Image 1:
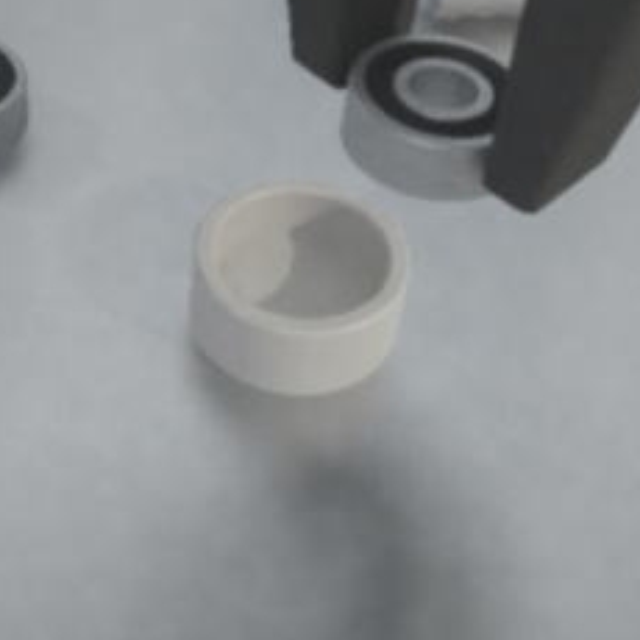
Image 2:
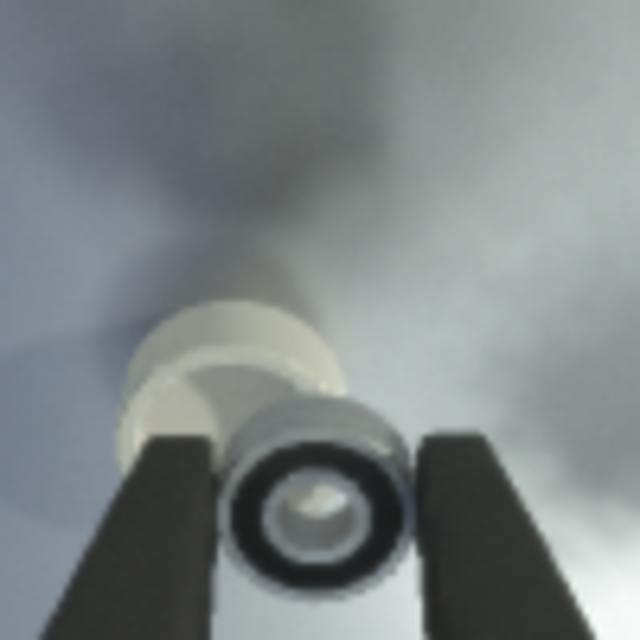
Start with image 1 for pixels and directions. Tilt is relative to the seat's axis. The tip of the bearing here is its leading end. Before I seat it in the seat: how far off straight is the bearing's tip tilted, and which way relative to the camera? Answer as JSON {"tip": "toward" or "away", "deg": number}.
{"tip": "toward", "deg": 2.6}
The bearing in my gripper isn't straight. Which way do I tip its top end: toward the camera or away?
Toward the camera.
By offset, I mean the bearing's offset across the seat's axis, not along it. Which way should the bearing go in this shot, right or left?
It should go left.
